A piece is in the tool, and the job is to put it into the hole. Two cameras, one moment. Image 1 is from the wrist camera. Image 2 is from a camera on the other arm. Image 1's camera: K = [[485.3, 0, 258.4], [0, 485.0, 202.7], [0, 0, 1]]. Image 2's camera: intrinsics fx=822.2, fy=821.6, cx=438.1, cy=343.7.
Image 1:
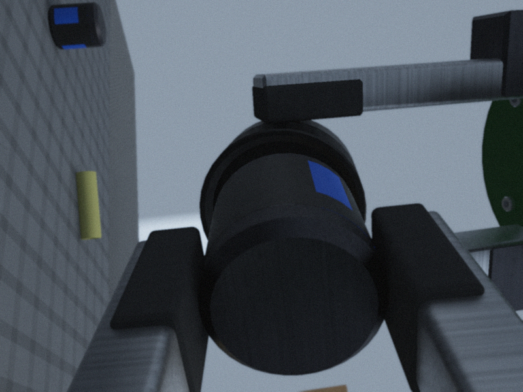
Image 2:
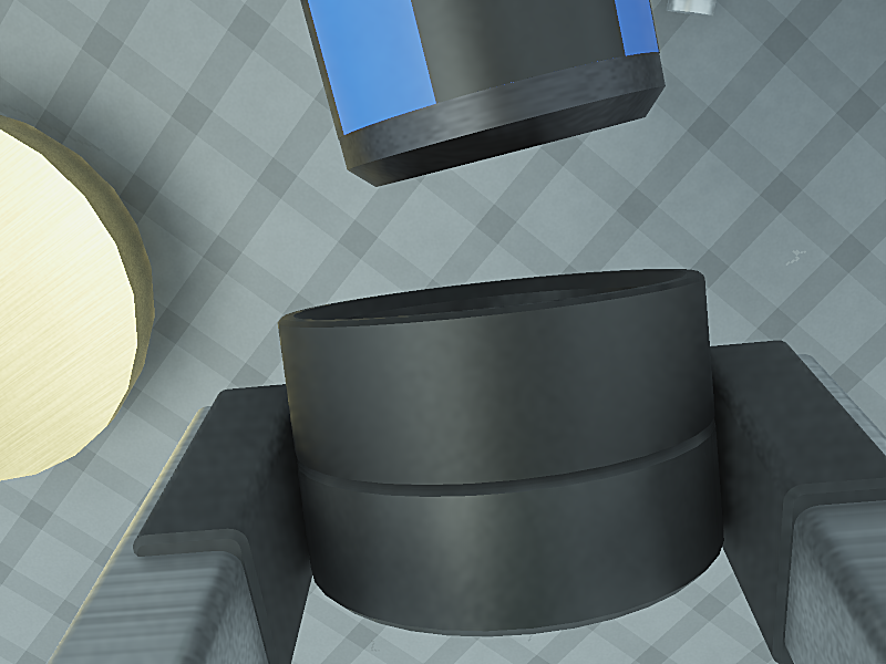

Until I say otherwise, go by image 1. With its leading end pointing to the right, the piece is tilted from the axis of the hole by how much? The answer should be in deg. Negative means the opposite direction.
-7
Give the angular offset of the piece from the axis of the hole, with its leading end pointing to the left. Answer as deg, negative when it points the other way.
7
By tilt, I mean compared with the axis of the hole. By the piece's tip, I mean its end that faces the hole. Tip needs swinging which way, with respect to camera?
Away from the camera.
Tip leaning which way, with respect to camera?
Toward the camera.
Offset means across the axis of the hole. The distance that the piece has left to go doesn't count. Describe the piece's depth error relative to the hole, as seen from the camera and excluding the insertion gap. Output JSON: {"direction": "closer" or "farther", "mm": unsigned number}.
{"direction": "closer", "mm": 3.3}
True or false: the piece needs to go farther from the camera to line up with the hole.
True
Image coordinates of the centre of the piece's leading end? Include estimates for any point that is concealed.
(284, 216)
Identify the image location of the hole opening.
(281, 212)
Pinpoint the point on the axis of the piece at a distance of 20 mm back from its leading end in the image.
(289, 269)
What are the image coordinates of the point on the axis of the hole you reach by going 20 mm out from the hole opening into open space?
(274, 245)
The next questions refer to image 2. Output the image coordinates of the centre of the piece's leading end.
(507, 152)
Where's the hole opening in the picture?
(486, 292)
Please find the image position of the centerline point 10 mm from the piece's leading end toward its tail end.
(480, 35)
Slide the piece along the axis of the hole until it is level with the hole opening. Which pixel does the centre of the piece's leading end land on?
(521, 289)
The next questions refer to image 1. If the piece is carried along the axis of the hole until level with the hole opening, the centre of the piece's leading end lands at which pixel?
(287, 199)
